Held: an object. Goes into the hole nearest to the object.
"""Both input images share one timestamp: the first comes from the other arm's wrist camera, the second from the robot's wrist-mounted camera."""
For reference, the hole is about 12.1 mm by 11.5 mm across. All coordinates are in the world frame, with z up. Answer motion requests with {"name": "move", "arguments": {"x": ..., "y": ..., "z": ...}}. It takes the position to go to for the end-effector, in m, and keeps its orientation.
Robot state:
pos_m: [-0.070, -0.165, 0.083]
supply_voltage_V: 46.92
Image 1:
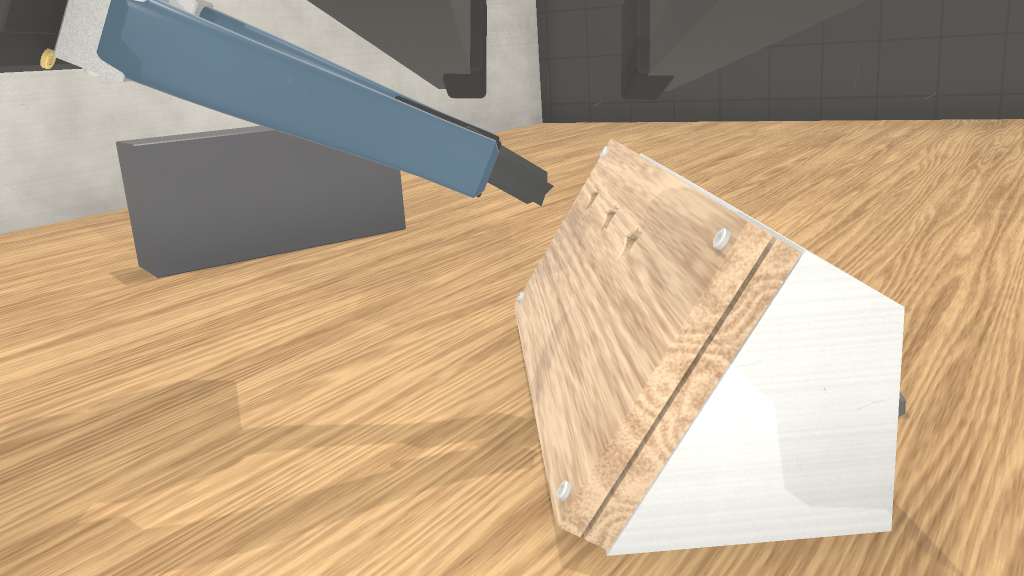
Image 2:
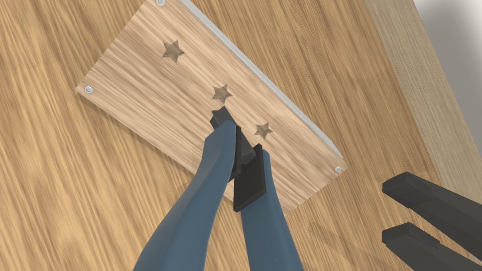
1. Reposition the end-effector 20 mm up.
{"name": "move", "arguments": {"x": -0.070, "y": -0.165, "z": 0.103}}
